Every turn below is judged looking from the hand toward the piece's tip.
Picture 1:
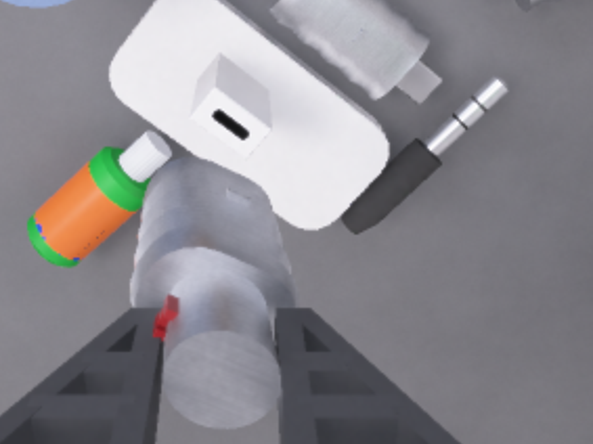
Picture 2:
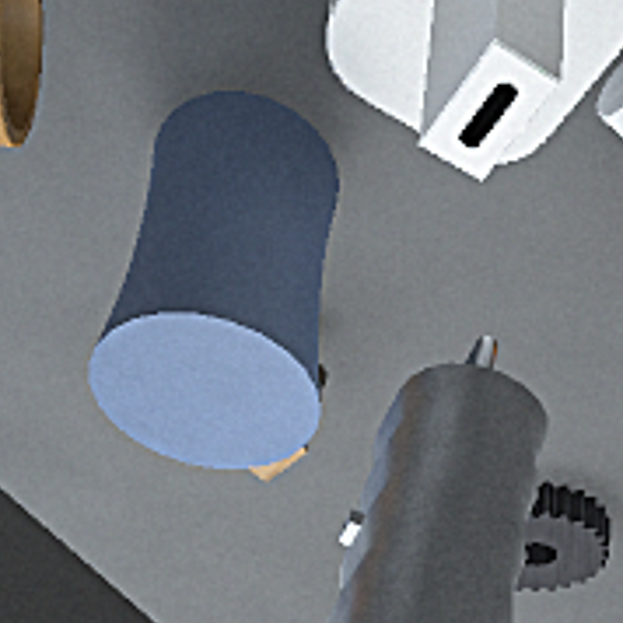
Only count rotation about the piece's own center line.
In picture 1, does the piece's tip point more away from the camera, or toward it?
away

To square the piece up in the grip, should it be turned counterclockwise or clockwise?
counterclockwise
